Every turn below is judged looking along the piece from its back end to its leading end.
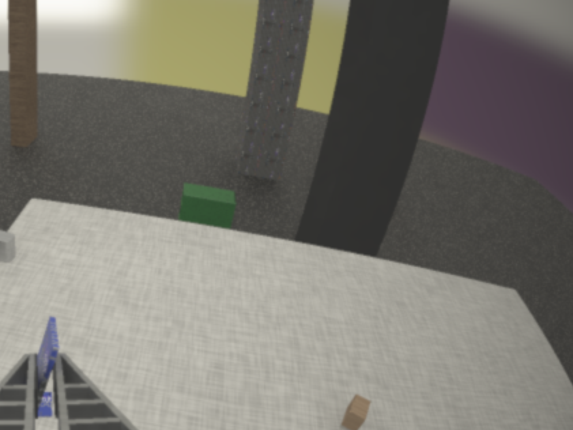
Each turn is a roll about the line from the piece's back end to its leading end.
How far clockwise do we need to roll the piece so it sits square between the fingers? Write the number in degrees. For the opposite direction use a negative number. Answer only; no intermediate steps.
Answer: -18
